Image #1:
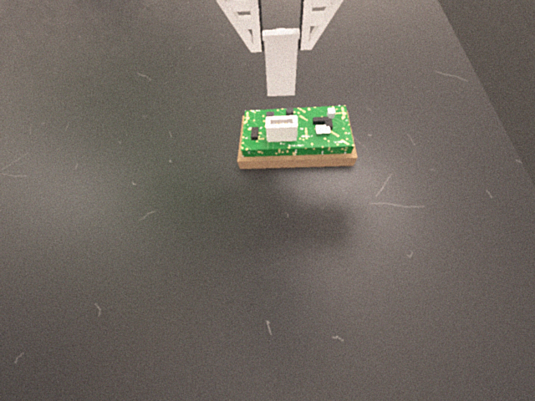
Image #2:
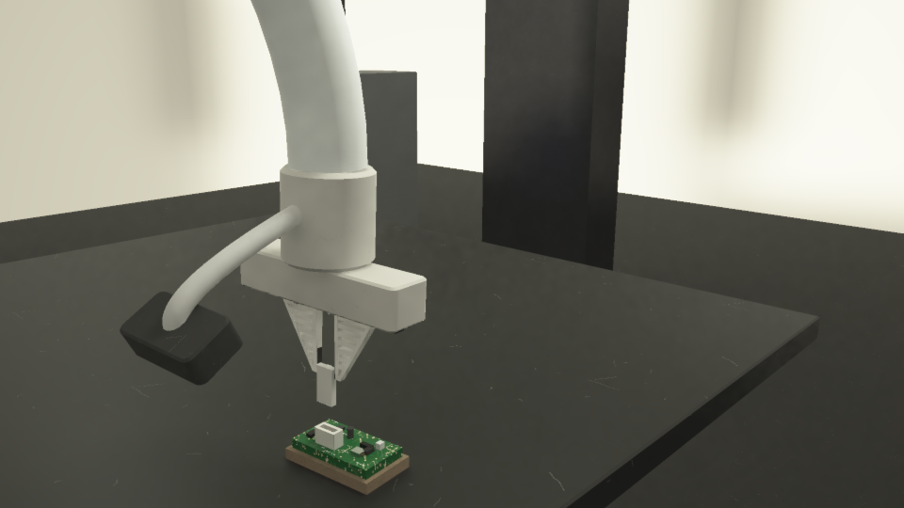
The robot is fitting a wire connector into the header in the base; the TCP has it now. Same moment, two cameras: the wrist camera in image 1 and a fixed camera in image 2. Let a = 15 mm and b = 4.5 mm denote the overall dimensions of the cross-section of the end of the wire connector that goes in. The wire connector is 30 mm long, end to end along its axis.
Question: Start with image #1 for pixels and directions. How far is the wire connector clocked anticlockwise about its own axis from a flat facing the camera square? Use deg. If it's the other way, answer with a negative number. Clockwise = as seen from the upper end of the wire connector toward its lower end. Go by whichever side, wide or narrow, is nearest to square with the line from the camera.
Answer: 1.1
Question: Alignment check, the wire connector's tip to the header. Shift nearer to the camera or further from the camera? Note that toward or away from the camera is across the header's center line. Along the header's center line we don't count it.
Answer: Further
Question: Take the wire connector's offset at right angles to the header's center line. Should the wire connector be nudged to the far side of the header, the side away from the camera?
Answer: Yes
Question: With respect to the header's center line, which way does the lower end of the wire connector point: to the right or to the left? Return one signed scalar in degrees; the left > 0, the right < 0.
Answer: 1.7
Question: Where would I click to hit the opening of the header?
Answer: (281, 121)
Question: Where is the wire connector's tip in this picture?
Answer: (281, 93)
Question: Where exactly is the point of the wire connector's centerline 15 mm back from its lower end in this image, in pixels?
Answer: (281, 66)
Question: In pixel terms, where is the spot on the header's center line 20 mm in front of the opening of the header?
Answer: (280, 93)
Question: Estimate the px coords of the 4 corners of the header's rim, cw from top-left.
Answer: (269, 119), (293, 118), (293, 123), (269, 124)
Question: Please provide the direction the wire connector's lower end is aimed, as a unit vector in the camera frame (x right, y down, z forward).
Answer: [0.06, 0.50, 0.87]
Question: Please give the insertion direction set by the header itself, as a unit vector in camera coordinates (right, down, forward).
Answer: [0.09, 0.47, 0.88]
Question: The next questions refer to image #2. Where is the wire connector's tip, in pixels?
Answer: (326, 403)
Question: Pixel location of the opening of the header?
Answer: (328, 428)
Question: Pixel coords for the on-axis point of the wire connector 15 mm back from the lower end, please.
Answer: (326, 384)
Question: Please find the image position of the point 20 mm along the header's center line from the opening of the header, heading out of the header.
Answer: (327, 403)
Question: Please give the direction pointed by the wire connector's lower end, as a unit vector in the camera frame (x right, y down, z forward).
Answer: [-0.04, 0.97, 0.26]
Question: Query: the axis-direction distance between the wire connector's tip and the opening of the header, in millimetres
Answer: 21.2 mm
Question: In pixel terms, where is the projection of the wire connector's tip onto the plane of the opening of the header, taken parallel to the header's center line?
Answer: (327, 429)
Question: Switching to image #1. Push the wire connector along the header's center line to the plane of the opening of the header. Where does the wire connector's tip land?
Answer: (282, 123)
